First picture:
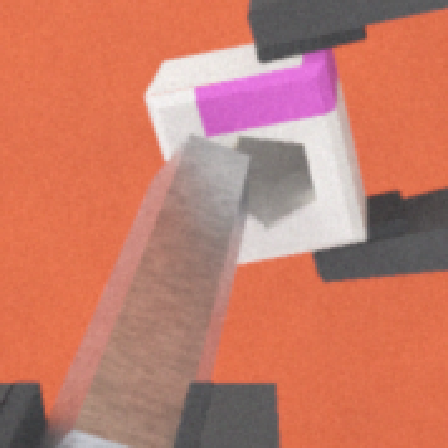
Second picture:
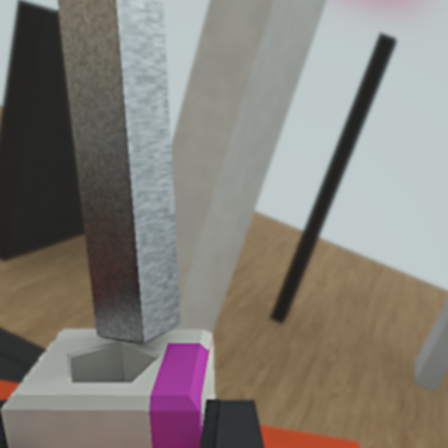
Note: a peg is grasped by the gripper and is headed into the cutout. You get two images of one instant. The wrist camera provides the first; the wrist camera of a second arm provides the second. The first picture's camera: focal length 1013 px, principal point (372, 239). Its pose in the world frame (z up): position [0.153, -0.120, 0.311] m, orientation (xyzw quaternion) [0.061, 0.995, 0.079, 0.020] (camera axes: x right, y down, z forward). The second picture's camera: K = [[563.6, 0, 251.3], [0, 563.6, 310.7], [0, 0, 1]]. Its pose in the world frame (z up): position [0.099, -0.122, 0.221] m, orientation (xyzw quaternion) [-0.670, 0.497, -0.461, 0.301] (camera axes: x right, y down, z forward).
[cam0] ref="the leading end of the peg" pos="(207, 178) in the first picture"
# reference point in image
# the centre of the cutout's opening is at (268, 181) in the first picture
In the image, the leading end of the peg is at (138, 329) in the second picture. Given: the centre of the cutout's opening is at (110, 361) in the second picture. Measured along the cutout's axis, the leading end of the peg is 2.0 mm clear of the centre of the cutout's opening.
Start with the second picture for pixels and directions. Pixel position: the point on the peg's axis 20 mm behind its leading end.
(127, 208)
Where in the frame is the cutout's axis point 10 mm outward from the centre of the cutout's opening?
(103, 301)
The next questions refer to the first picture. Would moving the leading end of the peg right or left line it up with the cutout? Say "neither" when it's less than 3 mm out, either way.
Right
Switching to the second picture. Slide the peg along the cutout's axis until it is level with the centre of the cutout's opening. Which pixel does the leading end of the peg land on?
(138, 340)
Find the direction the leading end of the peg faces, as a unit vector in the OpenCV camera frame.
[0.00, 0.92, 0.39]
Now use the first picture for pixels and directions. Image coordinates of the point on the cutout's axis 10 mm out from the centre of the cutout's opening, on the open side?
(262, 213)
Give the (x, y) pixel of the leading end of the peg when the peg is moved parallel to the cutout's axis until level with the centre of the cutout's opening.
(209, 172)
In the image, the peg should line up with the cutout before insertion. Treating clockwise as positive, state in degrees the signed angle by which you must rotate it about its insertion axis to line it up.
-16°
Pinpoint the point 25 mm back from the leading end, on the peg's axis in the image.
(177, 270)
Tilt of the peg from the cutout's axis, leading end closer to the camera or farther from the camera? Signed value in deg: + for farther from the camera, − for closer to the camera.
0
